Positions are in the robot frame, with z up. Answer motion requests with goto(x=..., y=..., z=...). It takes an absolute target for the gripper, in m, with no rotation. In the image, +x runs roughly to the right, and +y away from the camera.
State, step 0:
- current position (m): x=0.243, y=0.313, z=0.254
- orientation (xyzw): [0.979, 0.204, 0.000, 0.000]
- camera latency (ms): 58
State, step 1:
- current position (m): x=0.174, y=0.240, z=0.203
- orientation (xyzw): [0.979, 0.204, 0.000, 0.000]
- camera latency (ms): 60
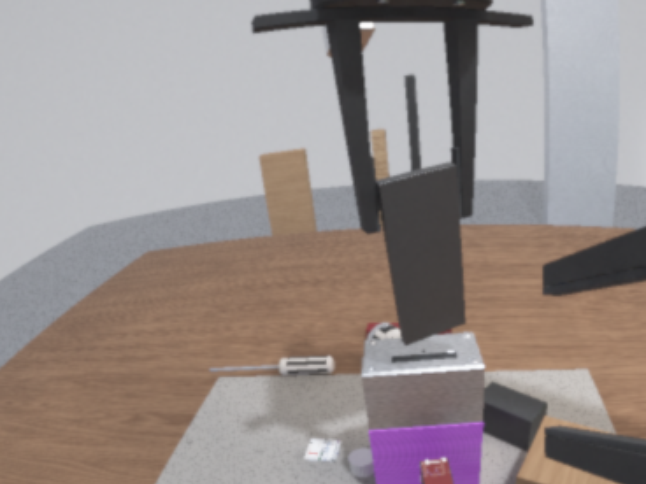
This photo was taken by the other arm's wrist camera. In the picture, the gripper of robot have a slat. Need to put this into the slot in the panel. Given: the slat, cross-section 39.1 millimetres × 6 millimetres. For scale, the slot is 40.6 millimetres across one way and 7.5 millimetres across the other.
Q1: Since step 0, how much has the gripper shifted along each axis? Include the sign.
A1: x=-0.069, y=-0.073, z=-0.051
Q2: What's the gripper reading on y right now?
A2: 0.240 m
